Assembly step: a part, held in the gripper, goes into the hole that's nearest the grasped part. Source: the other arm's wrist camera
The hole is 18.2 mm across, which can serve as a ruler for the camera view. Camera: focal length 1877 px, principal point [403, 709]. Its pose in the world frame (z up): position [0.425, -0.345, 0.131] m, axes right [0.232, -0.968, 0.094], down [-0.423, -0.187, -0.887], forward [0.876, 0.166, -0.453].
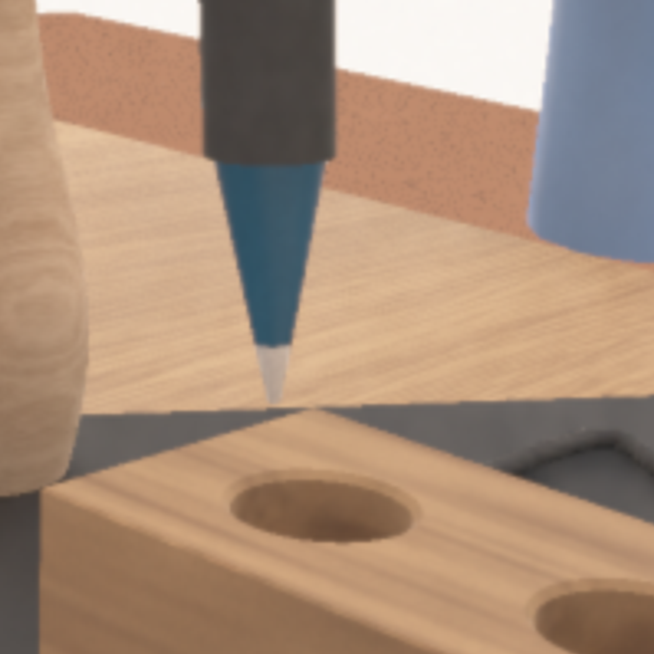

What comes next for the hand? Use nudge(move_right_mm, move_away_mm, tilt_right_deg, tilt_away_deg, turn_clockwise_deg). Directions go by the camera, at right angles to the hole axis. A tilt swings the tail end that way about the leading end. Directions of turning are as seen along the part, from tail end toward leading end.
nudge(5.3, 8.6, 5, -3, 0)
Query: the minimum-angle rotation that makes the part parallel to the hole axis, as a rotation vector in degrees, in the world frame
[5, -1, 0]
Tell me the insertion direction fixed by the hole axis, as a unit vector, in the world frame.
[0.00, 0.00, -1.00]
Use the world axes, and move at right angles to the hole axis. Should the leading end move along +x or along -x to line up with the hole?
+x
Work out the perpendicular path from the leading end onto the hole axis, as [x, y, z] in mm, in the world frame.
[9.7, -2.9, 0.0]
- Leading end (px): [274, 402]
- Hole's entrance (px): [322, 504]
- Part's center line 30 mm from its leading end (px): [268, 57]
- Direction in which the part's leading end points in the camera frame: [-0.01, 0.91, 0.42]
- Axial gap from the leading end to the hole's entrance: 12.9 mm
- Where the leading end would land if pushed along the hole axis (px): [265, 532]
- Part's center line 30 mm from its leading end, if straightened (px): [296, 60]
